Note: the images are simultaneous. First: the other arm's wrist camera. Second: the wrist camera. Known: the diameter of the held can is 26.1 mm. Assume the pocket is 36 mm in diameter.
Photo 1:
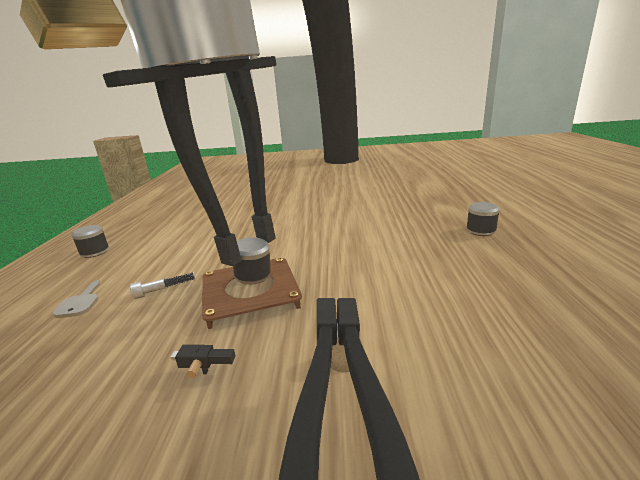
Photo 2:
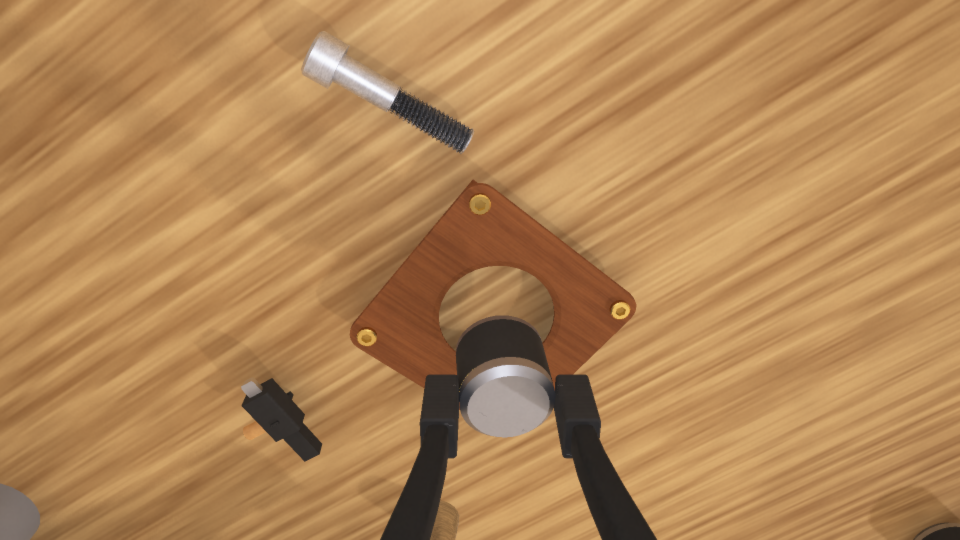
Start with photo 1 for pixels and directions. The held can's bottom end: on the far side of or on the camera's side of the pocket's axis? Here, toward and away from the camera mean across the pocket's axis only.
camera's side
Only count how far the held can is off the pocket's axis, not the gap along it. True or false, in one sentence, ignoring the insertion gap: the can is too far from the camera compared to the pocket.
False, it is not too far from the camera.
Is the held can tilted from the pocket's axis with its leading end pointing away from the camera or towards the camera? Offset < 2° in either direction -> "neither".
away
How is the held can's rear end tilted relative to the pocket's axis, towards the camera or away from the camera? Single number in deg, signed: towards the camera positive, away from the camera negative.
3
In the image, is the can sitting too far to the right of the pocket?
Yes
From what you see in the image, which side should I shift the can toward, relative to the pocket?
The left
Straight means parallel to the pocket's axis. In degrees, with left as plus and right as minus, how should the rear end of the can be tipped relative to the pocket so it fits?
+4°
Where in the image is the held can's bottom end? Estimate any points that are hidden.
(252, 276)
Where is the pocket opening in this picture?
(249, 283)
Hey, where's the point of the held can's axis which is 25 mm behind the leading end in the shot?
(250, 245)
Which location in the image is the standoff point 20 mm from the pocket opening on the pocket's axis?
(245, 259)
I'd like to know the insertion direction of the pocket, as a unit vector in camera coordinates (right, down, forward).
[0.07, 0.91, 0.42]
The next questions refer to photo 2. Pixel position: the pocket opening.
(497, 319)
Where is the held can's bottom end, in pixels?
(498, 346)
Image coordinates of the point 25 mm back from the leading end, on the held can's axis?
(508, 404)
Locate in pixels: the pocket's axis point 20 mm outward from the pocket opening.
(502, 356)
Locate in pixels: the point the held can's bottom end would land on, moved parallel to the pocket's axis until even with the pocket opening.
(496, 333)
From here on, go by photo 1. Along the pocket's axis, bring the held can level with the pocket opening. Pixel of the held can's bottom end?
(254, 285)
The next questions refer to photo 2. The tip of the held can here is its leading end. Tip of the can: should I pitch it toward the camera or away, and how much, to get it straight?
Away, 5°
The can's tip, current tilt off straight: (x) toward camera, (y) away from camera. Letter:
x
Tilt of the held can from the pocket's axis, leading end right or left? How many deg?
left, 1°
